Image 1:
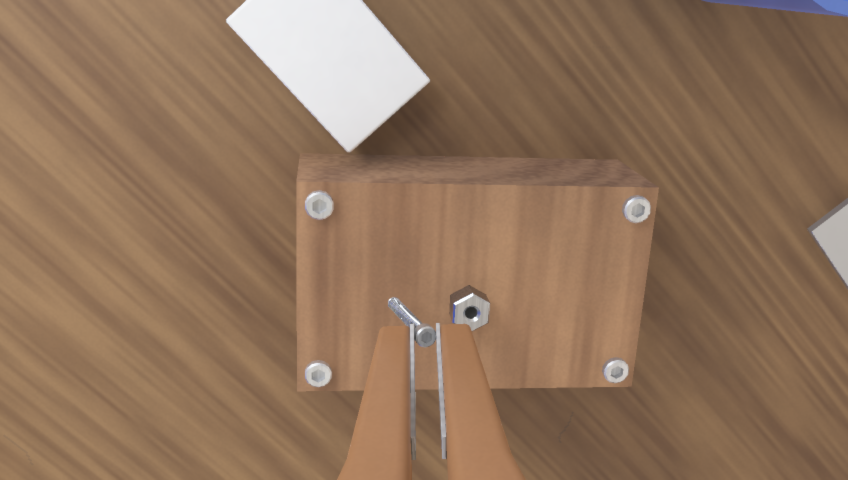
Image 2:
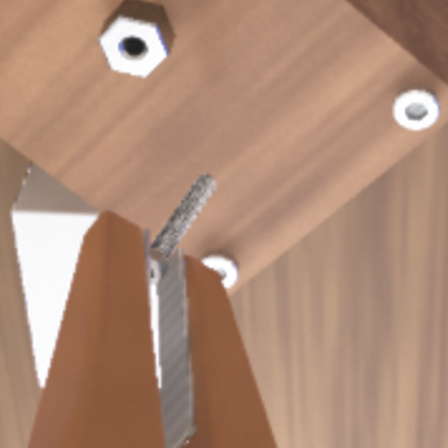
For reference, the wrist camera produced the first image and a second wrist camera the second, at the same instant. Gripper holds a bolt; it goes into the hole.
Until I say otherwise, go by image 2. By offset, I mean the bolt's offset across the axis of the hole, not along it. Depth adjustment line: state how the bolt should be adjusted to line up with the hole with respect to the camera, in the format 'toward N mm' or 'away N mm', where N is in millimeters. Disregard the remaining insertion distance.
toward 14.6 mm

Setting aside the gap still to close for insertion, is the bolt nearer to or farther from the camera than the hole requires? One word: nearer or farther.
farther

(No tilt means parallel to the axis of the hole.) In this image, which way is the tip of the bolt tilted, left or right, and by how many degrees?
Right, 13 degrees

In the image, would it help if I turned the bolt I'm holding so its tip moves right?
No

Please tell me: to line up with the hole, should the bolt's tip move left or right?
left

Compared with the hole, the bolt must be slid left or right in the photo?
Left

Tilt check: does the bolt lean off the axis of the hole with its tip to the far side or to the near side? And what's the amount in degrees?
2° to the far side

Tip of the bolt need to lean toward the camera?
Yes

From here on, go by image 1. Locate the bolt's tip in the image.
[393, 302]

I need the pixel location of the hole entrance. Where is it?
[471, 313]

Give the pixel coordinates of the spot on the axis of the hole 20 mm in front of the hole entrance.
[486, 348]

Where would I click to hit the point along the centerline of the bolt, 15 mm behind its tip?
[413, 323]

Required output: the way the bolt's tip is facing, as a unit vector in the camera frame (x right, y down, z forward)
[-0.32, -0.23, 0.92]

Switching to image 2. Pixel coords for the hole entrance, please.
[133, 48]

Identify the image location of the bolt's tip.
[206, 182]

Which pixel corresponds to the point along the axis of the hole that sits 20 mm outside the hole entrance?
[107, 124]

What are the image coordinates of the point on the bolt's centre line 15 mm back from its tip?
[170, 235]

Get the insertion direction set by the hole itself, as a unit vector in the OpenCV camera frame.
[0.16, -0.54, 0.83]

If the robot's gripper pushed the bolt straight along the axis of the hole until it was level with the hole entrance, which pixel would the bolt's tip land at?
[212, 154]

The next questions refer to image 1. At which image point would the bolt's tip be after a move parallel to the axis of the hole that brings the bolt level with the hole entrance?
[391, 291]

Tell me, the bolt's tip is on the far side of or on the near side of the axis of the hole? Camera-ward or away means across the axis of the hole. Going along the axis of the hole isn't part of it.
near side

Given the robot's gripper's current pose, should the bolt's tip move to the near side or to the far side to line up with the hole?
far side
